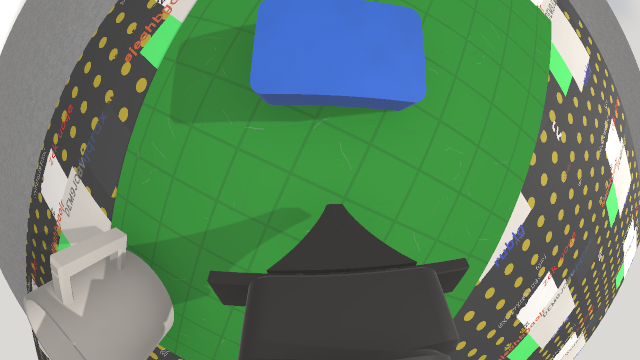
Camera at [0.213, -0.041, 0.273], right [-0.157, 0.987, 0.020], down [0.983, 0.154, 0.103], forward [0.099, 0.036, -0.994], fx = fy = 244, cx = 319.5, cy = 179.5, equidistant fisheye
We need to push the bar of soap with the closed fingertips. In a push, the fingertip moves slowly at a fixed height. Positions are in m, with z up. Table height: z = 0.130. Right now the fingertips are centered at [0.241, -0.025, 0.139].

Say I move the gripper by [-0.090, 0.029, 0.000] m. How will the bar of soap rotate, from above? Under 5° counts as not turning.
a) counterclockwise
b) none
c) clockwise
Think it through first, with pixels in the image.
The push goes from [334, 208] to [406, 66].
In the image, it goes mostly up.
The center of mass is at [339, 52].
The push's line passes right of the center of mass.
Pushing up, right of the center of mass, turns it counterclockwise.
Answer: a

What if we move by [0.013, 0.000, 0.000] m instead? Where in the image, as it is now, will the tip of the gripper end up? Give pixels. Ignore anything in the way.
[330, 229]

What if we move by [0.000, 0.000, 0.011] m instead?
[335, 213]

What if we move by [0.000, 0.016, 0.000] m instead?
[361, 212]
